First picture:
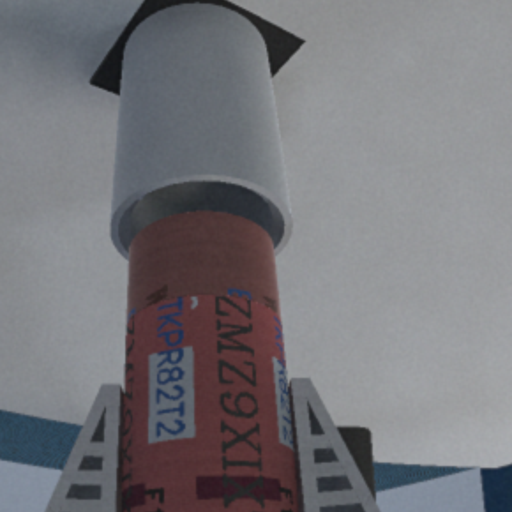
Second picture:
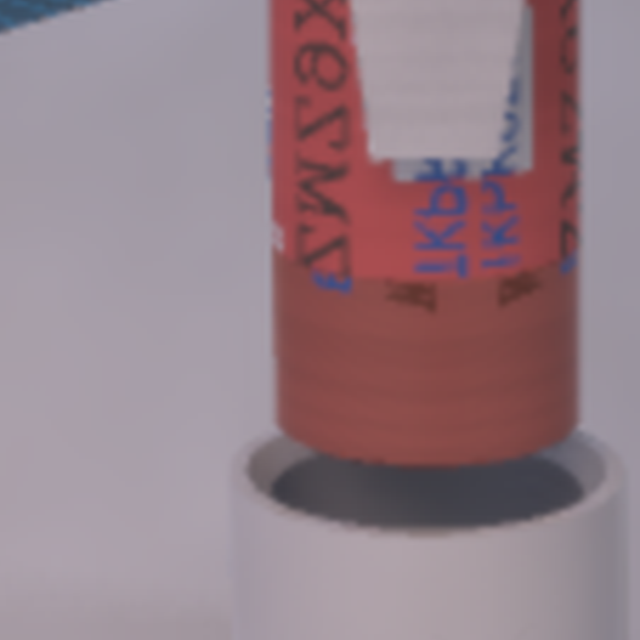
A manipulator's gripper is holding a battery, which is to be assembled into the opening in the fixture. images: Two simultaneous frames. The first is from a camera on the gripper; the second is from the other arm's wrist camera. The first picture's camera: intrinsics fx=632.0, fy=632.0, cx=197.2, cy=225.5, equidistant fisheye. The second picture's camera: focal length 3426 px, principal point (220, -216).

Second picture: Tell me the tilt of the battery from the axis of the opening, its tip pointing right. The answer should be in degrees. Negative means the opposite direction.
0

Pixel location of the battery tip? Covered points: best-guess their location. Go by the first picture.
(201, 252)

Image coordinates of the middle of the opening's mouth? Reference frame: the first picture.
(201, 233)

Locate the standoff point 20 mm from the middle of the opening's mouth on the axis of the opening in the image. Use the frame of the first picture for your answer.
(204, 332)

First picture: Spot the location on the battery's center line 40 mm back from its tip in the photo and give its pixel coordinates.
(208, 474)

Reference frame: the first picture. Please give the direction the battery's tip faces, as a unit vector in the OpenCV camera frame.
[-0.03, -0.82, 0.58]

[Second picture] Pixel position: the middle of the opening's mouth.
(426, 467)

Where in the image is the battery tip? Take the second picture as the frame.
(427, 418)

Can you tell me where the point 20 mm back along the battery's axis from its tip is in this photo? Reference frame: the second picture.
(424, 189)

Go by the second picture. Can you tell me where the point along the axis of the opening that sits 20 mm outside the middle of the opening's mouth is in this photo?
(424, 238)

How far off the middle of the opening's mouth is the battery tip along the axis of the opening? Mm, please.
4 mm

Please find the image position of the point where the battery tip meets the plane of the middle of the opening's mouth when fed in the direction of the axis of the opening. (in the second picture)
(427, 466)

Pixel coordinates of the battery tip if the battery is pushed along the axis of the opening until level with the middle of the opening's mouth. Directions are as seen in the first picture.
(200, 233)

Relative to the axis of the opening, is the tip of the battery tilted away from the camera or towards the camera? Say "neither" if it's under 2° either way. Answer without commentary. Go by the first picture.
neither

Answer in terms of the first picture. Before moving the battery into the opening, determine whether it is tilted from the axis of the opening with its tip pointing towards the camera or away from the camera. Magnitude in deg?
0°
